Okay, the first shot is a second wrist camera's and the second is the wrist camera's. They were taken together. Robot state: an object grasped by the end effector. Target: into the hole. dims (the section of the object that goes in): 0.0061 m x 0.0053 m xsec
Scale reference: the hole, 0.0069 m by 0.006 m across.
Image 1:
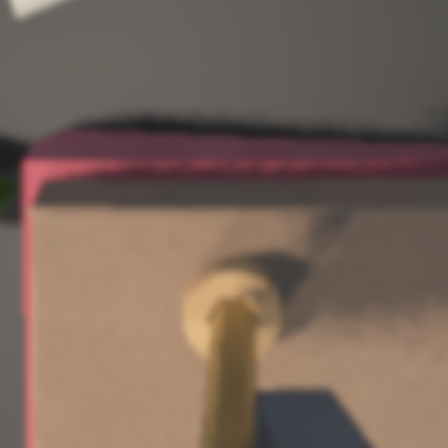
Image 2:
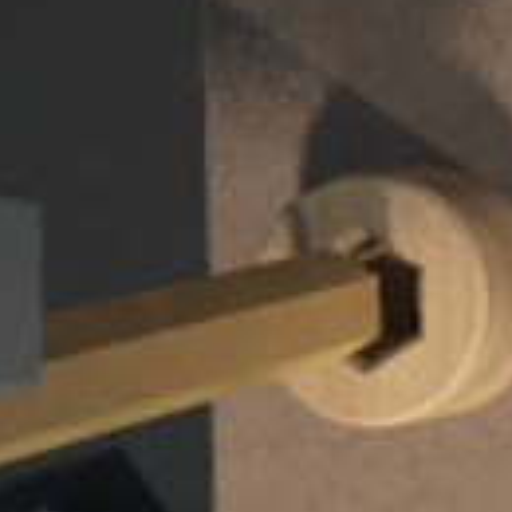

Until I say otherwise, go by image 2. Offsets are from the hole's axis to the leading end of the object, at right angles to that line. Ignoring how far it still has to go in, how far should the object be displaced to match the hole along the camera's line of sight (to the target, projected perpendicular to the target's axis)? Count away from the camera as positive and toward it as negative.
-0.7 mm

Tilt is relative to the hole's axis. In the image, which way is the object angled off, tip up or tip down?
Tip up
